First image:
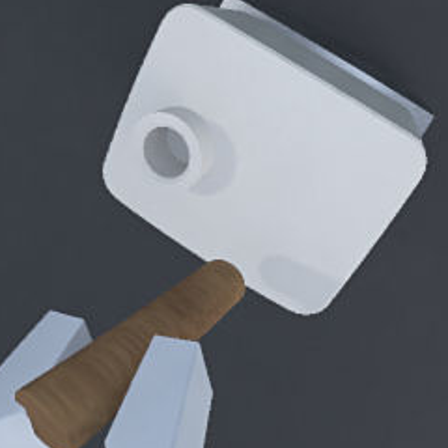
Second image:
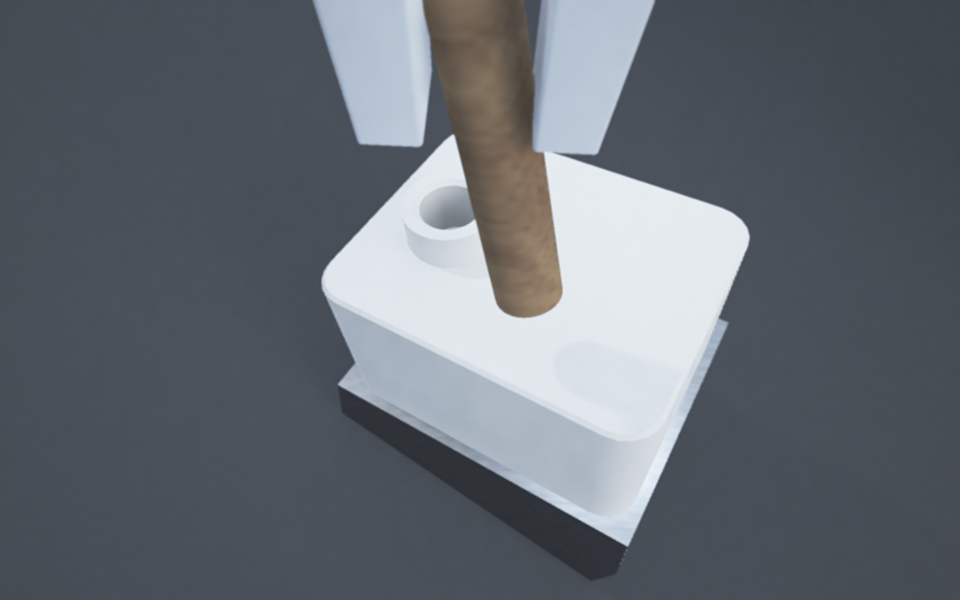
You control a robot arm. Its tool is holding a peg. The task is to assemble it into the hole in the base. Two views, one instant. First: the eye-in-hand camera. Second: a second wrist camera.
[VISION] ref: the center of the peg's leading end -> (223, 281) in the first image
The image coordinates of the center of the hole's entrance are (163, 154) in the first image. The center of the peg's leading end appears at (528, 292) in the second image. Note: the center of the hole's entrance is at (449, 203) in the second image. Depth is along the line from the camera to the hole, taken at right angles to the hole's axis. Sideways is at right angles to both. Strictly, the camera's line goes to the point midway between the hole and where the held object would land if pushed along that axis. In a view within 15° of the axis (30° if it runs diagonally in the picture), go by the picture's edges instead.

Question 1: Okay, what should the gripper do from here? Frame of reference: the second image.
Swing the peg's back end 6° to the right and 9° toward the viewer, pivoting on its leading end. Shift the peg 14.0 mm to the left and 32.7 mm away from the viewer. Then guide it straight in.

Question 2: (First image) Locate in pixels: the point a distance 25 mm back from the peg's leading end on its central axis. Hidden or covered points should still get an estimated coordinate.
(169, 325)

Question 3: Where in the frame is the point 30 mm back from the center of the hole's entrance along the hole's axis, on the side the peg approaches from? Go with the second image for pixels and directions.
(431, 85)

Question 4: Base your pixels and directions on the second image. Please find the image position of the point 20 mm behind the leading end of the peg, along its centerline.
(511, 204)

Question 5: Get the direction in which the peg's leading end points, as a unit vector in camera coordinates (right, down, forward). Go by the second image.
[0.19, 0.70, 0.69]

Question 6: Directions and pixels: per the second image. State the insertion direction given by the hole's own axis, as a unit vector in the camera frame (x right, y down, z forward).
[0.07, 0.60, 0.80]

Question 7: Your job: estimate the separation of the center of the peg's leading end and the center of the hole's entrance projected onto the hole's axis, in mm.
7.2

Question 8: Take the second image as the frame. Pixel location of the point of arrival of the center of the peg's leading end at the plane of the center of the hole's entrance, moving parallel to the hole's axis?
(529, 316)

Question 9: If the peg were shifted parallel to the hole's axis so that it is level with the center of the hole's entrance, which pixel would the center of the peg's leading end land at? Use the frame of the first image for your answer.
(232, 267)
